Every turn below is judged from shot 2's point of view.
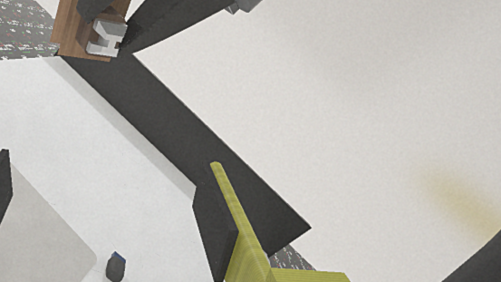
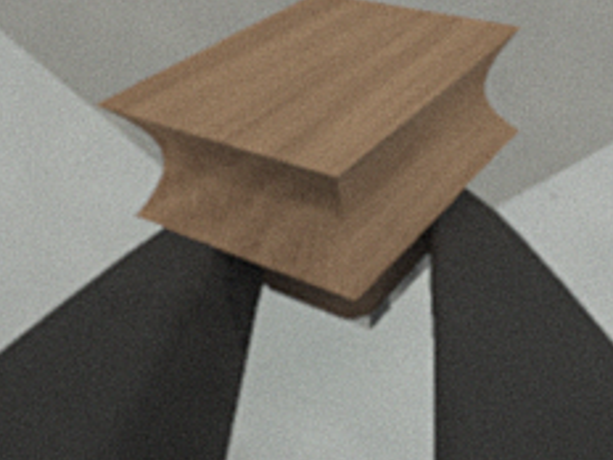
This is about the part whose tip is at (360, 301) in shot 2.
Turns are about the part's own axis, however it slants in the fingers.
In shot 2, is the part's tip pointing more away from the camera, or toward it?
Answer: away
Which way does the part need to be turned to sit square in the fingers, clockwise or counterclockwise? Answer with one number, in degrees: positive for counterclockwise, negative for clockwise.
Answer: 31
